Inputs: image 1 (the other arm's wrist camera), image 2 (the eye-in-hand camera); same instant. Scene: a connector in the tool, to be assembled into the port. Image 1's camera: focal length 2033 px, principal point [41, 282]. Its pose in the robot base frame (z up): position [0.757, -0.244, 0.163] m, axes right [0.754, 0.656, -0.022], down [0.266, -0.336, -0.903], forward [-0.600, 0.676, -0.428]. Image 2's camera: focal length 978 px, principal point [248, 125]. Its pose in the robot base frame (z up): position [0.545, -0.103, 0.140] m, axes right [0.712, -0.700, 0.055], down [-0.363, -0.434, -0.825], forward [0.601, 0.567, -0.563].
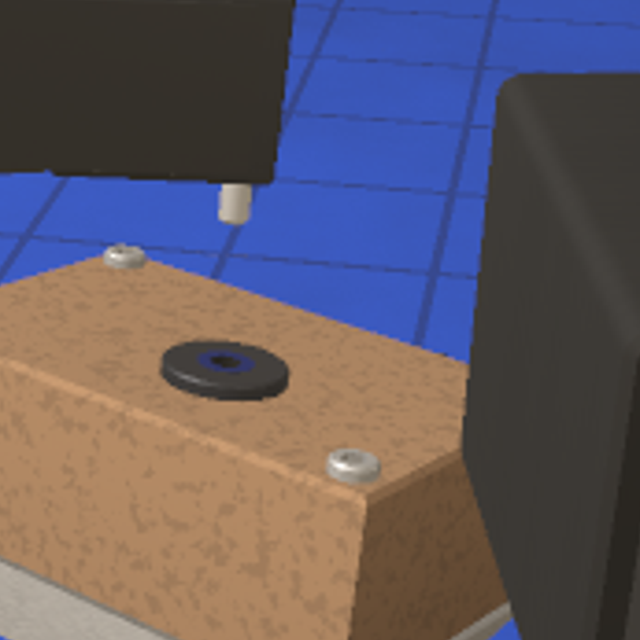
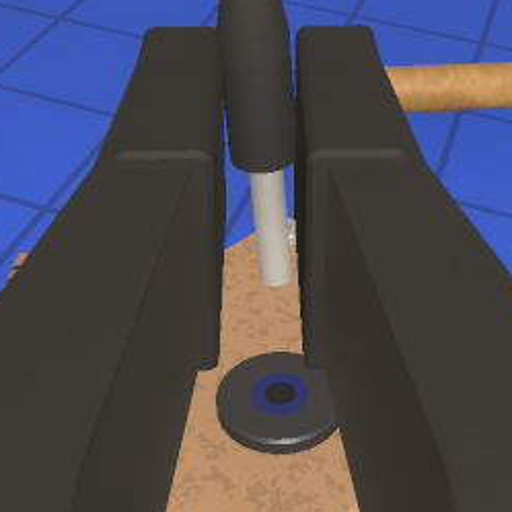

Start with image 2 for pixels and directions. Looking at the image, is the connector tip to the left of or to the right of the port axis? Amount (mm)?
0.2 mm right
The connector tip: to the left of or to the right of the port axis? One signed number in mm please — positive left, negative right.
-0.2
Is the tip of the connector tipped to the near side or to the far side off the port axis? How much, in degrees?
0 degrees
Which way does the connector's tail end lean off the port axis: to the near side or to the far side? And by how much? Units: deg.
0 degrees
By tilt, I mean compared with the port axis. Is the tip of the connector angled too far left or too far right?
Too far right
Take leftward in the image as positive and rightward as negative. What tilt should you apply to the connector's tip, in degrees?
2°
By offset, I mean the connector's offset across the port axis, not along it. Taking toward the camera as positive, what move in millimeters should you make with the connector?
-1.1 mm
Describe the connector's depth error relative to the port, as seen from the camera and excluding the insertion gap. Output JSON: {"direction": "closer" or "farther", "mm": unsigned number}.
{"direction": "closer", "mm": 1.1}
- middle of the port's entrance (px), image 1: [225, 361]
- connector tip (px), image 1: [233, 222]
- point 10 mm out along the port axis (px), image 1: [233, 292]
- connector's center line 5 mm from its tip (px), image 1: [237, 185]
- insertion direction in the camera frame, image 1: [-0.07, 0.94, 0.33]
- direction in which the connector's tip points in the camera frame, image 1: [-0.07, 0.96, 0.28]
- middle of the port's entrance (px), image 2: [279, 393]
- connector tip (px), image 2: [276, 280]
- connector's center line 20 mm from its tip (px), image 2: [263, 140]
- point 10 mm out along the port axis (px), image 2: [277, 335]
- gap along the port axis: 19.8 mm
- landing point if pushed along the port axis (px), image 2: [281, 399]
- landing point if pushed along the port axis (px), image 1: [217, 362]
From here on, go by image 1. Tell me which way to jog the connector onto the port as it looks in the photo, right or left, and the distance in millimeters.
Right, 1.1 millimeters
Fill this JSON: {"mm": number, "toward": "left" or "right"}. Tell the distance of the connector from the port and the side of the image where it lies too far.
{"mm": 1.1, "toward": "left"}
